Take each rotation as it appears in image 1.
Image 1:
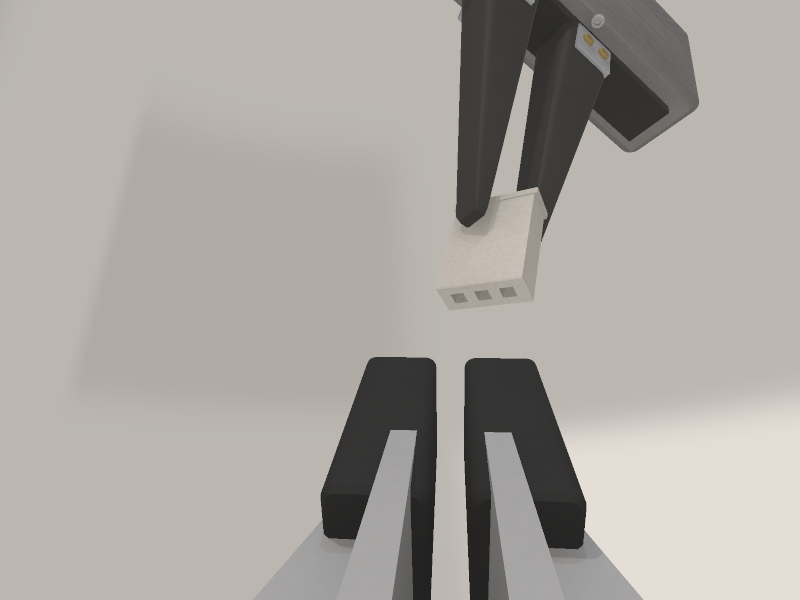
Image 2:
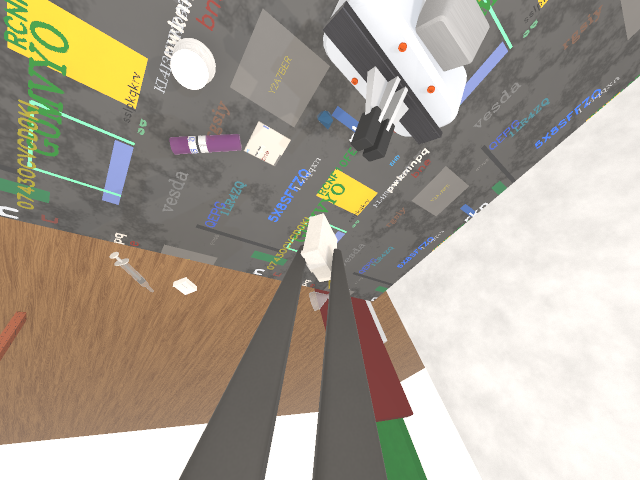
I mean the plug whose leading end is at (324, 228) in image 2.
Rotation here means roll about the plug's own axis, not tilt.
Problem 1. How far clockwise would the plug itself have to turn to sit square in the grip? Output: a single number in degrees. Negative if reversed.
-28
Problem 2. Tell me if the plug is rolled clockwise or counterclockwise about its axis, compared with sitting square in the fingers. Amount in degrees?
clockwise, 28°
